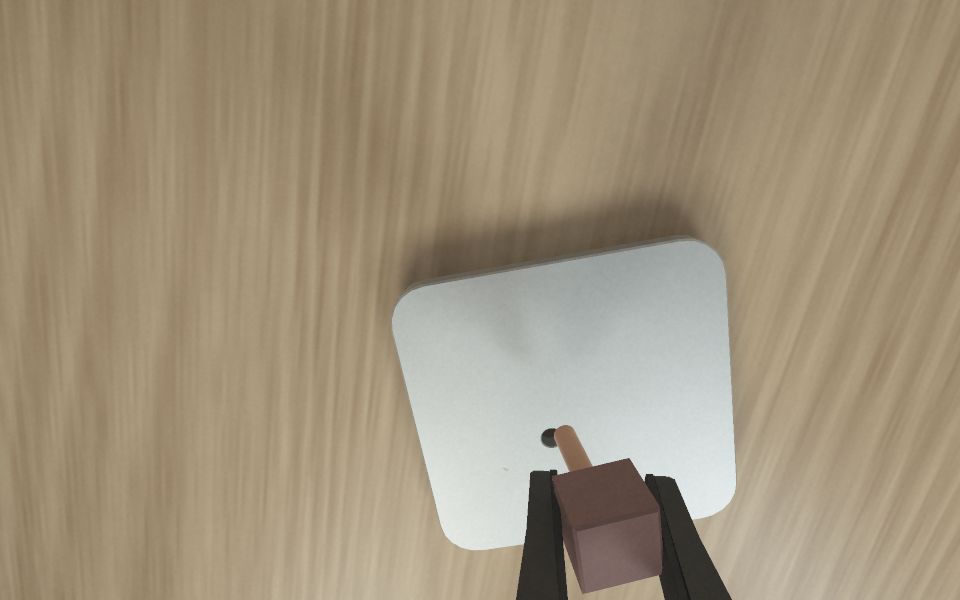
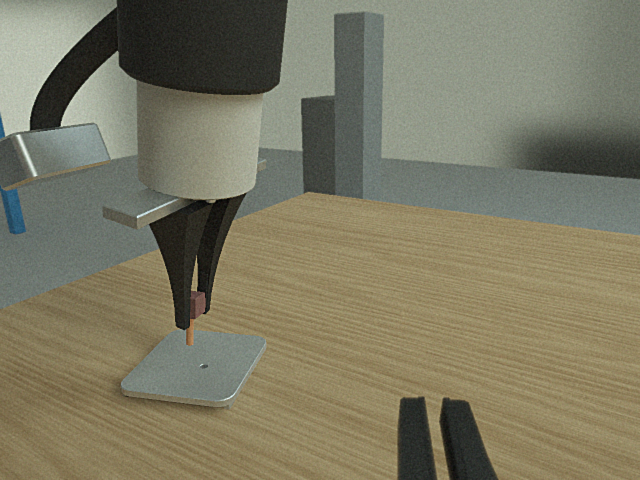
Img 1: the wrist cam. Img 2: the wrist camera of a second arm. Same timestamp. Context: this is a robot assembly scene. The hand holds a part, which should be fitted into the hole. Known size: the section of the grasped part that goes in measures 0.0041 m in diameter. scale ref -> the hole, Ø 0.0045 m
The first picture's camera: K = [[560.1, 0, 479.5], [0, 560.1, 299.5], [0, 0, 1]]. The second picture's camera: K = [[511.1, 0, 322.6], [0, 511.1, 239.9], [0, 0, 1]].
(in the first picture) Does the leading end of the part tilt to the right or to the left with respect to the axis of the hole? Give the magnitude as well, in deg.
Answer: Left, 7 deg

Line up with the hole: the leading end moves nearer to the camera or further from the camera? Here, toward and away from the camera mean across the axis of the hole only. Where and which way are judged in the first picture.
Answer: Further

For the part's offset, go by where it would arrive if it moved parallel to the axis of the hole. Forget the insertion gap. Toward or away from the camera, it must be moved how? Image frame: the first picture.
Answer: Away from the camera

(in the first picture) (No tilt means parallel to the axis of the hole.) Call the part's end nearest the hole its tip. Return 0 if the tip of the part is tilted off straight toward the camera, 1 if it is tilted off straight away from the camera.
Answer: 0

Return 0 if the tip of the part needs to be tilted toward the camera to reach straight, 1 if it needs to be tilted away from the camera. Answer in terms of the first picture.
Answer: 1
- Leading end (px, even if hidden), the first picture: [563, 432]
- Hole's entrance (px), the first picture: [551, 438]
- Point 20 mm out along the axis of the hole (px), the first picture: [564, 497]
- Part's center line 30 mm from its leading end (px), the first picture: [620, 552]
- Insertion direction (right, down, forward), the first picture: [0.01, -0.31, 0.95]
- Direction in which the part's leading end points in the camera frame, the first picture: [-0.13, -0.34, 0.93]
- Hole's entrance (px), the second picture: [203, 366]
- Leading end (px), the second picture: [189, 344]
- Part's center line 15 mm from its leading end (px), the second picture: [190, 319]
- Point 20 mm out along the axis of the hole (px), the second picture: [200, 335]
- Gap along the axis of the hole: 12.0 mm
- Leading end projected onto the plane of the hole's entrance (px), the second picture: [191, 362]
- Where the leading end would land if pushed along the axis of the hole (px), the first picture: [556, 402]
